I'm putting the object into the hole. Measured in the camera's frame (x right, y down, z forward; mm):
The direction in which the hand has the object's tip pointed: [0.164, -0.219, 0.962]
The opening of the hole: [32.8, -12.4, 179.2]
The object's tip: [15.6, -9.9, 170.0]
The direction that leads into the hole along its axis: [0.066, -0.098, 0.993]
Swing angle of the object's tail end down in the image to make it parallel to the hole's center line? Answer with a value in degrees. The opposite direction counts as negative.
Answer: -7

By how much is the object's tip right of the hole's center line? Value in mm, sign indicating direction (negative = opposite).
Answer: -16.6

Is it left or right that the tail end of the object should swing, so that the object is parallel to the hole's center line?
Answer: Right

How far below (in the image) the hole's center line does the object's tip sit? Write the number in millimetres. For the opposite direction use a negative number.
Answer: 1.6
